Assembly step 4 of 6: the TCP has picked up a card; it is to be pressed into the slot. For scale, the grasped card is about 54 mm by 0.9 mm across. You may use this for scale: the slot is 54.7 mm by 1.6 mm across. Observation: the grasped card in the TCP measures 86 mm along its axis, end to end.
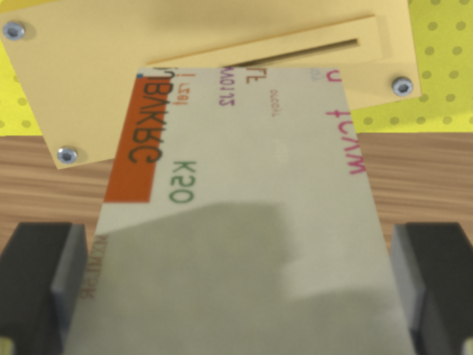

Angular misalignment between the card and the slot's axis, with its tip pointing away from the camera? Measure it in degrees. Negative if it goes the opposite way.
-2
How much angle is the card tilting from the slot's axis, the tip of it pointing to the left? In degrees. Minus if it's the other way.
0
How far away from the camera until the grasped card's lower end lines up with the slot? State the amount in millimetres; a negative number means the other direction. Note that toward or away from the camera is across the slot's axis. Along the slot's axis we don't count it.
4
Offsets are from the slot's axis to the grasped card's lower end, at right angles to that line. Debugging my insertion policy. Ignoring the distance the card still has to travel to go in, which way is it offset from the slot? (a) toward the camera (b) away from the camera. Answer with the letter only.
a
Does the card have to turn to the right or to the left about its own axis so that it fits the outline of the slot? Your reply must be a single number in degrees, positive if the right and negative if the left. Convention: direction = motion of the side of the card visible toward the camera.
-14
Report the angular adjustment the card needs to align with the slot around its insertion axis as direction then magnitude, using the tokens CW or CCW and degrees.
CCW 14
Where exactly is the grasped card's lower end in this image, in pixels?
[238, 68]
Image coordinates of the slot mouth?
[263, 61]
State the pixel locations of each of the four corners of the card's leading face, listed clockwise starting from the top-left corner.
[143, 67], [333, 67], [332, 70], [143, 70]
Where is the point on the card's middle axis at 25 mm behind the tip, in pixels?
[238, 127]
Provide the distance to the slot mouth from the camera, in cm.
18.2 cm
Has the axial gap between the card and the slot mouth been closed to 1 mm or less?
No
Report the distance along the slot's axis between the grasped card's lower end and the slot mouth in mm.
10 mm
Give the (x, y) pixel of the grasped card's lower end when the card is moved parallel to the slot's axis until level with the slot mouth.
[238, 50]
